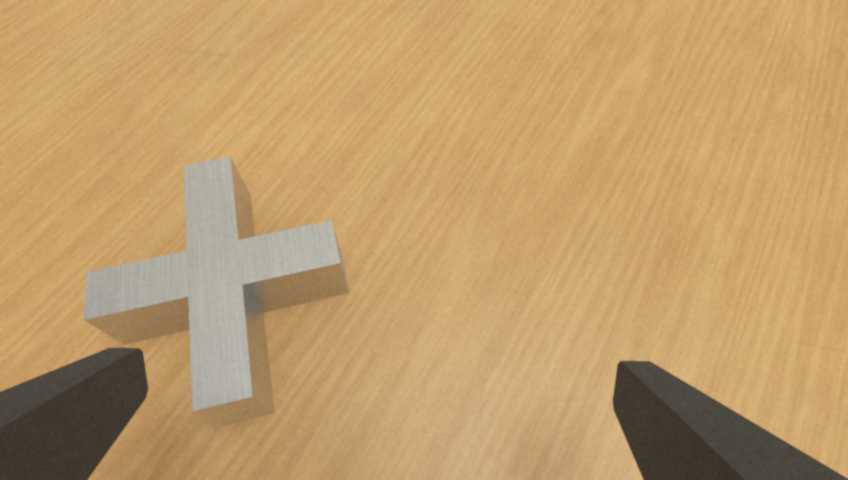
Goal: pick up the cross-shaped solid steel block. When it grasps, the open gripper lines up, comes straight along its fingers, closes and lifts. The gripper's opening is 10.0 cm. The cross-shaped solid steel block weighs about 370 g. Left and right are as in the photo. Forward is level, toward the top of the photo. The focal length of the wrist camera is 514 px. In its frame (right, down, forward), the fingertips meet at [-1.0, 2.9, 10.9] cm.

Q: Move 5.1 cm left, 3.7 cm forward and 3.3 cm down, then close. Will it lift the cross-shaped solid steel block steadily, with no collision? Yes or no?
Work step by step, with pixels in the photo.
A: Open fingertips: [59, 276] and [388, 284]
Their height above the table: 1.7 cm
Way in: clear.
The fingers overlap it by 1.4 cm from their tips.
Width at the pads: 6.7 cm
Once gripped, the pads press on it about 15° from head-on.
Weight: about 370 g
Center of mass: [226, 283]
The pads can hold that.
Answer: Yes

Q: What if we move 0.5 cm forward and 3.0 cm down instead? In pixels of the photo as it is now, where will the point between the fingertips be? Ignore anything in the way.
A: [388, 387]

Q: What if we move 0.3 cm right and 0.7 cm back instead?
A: [390, 410]

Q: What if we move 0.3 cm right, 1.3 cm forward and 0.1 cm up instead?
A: [396, 317]

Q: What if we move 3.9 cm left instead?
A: [197, 376]
